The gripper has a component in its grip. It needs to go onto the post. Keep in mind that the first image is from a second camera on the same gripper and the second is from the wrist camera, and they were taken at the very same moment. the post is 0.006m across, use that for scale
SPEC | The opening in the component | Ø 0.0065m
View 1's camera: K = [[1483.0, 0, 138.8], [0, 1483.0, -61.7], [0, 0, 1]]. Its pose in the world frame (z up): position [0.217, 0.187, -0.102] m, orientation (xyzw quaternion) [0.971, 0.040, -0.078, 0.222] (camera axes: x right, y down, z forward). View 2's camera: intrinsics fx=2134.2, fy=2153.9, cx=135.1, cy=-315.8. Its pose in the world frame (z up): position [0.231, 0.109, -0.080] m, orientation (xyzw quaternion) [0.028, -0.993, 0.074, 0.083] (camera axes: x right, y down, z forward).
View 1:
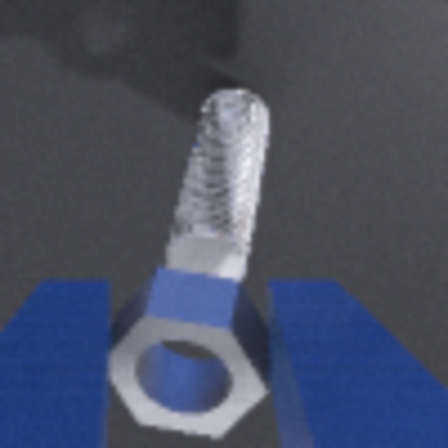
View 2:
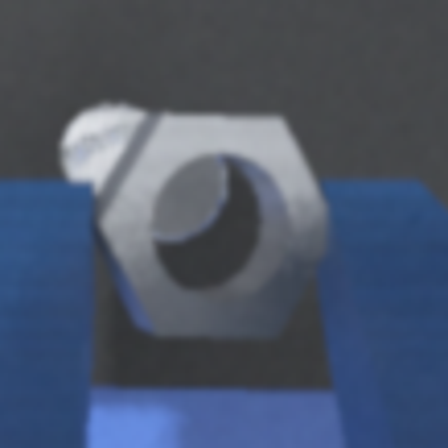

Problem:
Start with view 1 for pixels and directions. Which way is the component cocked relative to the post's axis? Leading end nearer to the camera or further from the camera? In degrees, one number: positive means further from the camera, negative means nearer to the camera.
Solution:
-3

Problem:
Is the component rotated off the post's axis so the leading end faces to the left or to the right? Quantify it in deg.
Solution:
1° right

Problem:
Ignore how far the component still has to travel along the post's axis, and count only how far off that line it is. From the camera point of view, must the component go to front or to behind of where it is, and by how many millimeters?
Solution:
To behind, 1 mm

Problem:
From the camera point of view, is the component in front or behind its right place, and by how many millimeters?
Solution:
In front, 1 mm
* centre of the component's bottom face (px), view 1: [195, 324]
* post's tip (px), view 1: [205, 264]
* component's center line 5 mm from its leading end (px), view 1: [183, 376]
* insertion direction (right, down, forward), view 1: [0.17, -0.43, 0.89]
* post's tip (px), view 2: [172, 181]
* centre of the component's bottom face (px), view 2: [196, 219]
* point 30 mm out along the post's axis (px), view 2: [320, 247]
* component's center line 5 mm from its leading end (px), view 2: [220, 225]
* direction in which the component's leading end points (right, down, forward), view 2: [-0.19, 0.18, 0.96]
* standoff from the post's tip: 8 mm
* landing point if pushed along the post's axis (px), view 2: [165, 204]
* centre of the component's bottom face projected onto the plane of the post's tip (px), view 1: [210, 252]

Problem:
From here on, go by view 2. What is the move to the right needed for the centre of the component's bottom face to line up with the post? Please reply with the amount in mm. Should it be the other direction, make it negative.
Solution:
0
